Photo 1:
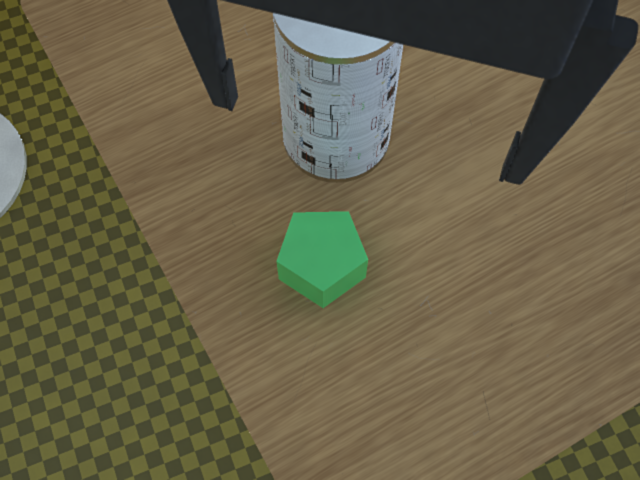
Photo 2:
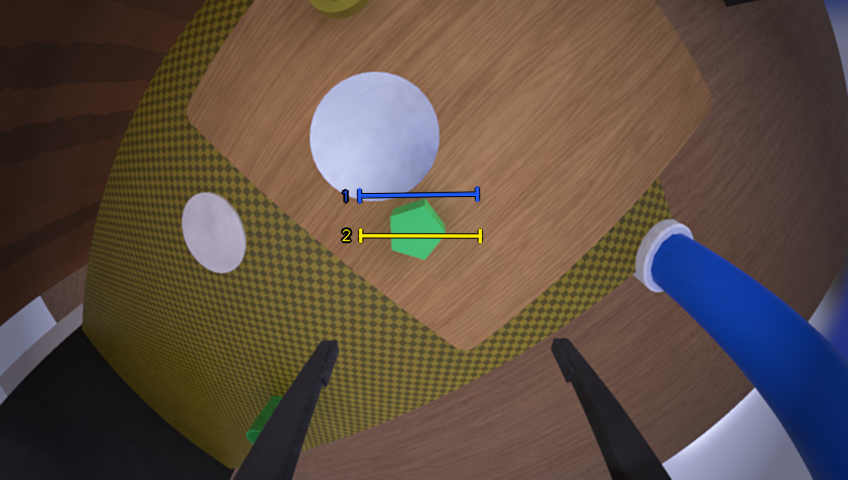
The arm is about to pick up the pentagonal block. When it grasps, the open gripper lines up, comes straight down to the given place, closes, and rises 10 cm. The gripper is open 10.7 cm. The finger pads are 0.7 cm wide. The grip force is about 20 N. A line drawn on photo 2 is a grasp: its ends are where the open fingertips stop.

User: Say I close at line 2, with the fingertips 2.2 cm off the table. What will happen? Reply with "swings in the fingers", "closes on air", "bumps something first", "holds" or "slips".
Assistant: holds
